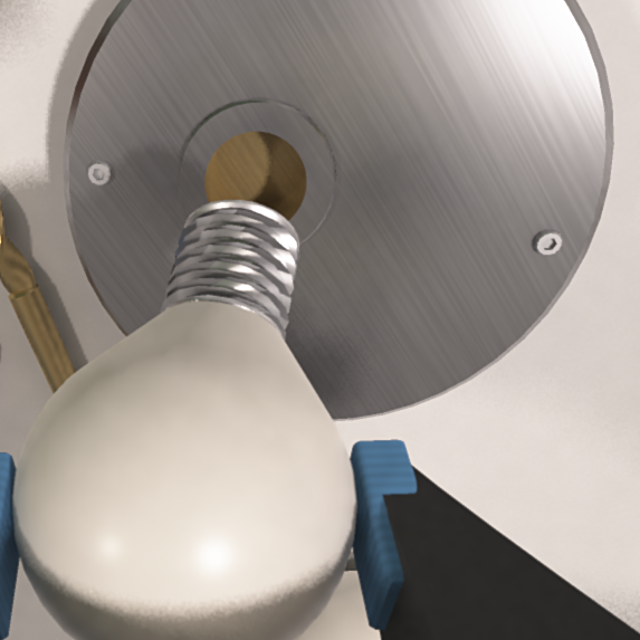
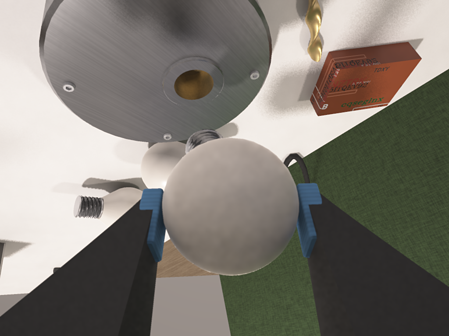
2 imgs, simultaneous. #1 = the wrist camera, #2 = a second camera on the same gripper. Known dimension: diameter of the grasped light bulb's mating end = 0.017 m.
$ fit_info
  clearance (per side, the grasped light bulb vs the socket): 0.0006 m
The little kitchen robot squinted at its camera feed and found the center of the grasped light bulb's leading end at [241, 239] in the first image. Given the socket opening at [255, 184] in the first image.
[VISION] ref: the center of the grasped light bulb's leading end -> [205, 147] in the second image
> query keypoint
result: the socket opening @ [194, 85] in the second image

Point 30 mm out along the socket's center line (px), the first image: [238, 244]
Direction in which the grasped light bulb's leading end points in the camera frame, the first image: [0.21, -0.87, 0.44]
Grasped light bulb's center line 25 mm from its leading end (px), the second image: [219, 179]
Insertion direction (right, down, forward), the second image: [-0.20, -0.85, 0.49]
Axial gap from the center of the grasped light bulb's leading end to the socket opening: 33.3 mm
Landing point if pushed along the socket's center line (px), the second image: [193, 89]
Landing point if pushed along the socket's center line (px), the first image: [259, 172]
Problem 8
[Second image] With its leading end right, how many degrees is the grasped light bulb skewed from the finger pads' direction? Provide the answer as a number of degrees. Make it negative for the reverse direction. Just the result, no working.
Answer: -14
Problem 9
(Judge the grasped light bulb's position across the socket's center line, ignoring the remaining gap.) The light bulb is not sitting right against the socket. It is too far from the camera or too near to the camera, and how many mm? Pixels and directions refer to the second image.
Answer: Too far from the camera, by 2.0 mm.
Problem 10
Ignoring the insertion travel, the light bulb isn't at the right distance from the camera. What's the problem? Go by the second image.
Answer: It's too far from the camera.
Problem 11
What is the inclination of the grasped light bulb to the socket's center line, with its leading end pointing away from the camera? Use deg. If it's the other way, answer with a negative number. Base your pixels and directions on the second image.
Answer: 29
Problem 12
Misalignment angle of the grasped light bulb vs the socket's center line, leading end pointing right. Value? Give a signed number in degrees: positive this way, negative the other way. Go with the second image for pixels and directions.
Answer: -5
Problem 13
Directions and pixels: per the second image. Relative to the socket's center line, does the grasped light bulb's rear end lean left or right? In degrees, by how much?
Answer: 5° right
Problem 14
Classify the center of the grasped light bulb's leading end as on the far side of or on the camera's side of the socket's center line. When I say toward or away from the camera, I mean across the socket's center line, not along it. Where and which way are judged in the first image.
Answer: Camera's side
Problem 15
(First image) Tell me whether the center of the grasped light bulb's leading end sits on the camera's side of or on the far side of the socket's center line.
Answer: Camera's side
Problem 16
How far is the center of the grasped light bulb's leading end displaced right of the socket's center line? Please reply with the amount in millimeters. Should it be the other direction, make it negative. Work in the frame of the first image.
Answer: 0.2
